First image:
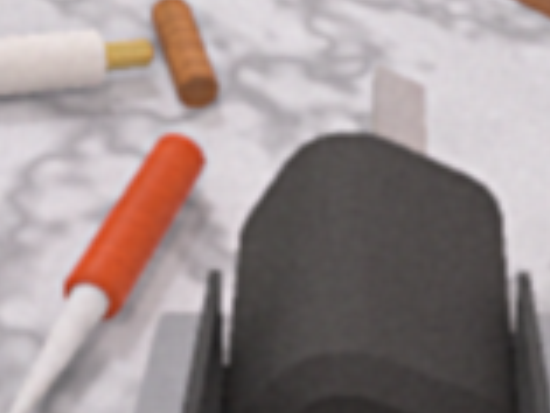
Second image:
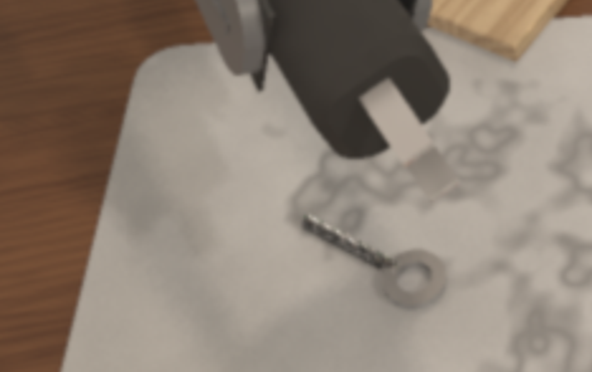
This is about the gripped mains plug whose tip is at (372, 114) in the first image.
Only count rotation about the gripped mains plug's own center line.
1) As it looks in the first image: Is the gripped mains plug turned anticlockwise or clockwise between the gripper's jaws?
Clockwise
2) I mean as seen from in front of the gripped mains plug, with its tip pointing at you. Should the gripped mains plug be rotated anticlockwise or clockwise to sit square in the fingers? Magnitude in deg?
Clockwise, 29 deg
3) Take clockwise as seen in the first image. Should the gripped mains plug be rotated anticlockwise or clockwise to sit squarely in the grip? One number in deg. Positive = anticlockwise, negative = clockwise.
29
